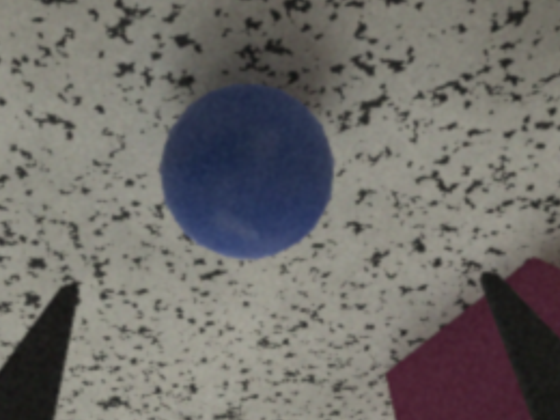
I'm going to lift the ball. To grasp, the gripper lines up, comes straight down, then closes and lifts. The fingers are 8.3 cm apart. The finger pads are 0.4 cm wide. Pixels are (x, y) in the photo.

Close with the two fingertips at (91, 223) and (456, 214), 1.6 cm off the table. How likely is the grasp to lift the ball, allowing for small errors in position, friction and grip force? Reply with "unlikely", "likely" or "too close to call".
unlikely
